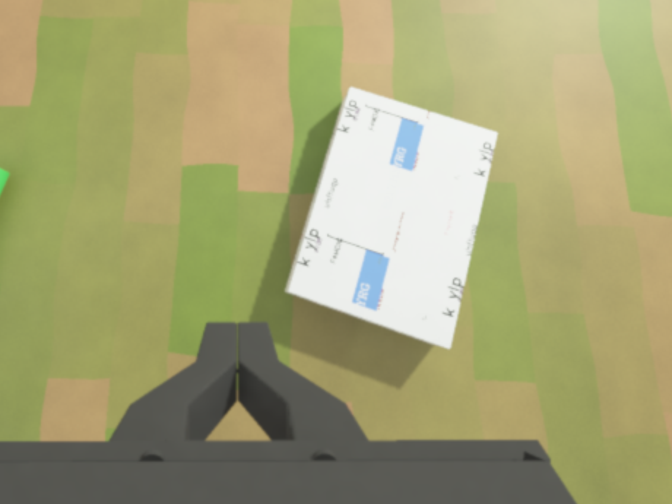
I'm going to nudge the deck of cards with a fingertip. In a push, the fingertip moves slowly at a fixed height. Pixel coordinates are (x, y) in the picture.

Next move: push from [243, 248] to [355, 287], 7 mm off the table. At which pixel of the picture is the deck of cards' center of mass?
[391, 212]

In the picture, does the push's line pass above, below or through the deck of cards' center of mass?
Below it

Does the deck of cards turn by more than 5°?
Yes
